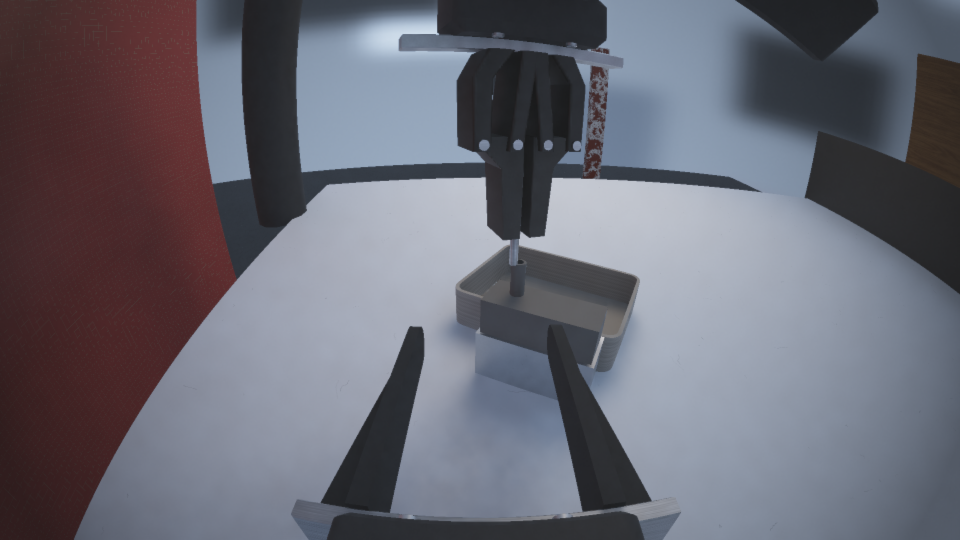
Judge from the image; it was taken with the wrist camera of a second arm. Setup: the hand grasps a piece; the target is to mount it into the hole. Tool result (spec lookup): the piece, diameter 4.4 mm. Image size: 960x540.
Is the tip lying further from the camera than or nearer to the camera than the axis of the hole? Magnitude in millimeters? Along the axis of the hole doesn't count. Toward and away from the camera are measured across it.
Nearer, 4.5 mm

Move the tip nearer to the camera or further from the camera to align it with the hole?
Further

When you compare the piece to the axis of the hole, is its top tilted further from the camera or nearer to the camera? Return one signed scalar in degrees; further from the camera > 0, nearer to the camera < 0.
2

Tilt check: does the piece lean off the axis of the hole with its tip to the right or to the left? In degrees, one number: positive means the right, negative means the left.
0
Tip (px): (513, 265)
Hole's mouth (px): (519, 261)
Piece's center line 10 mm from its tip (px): (514, 247)
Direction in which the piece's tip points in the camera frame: [-0.01, 0.90, 0.43]
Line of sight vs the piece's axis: 65°
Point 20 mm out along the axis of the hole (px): (521, 226)

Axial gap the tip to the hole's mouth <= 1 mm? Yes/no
Yes
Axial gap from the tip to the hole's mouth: 0.2 mm
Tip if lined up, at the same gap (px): (519, 261)
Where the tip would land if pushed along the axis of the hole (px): (513, 265)
